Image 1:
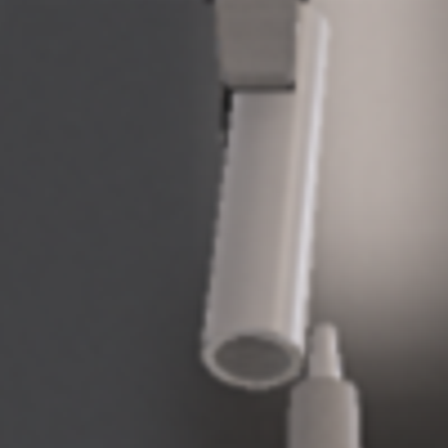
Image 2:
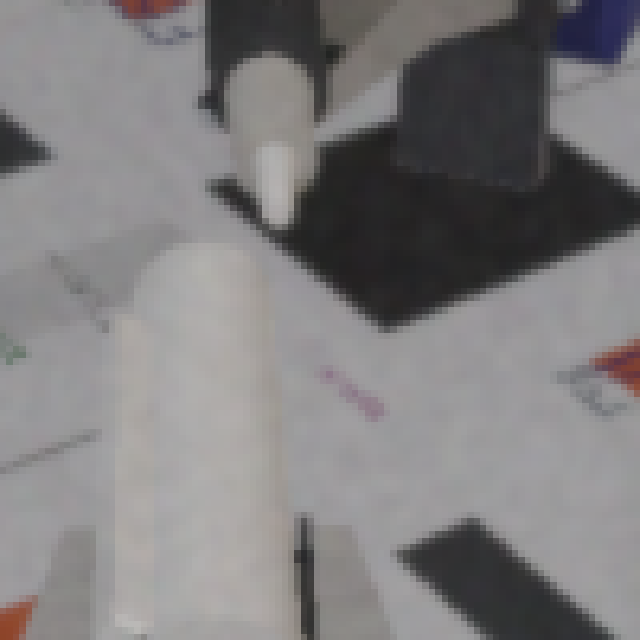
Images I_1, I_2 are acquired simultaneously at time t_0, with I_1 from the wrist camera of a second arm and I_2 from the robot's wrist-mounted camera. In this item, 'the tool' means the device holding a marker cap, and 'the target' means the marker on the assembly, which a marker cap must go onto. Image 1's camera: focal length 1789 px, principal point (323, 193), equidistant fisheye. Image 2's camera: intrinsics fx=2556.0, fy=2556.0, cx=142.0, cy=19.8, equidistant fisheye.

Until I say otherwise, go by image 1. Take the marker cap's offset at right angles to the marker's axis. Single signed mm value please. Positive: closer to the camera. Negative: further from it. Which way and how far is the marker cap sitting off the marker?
-5.7

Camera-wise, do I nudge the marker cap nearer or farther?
nearer

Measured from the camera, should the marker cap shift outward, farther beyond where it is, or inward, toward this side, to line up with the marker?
Inward

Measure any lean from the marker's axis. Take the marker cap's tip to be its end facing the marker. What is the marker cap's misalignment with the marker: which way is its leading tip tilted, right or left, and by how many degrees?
Left, 3 degrees

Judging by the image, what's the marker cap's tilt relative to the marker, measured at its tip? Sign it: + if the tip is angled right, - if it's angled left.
-3°

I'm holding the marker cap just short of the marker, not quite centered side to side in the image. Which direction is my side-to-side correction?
Rightward.

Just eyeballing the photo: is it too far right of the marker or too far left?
It's too far left.

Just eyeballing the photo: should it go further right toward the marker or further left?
It should go further right.
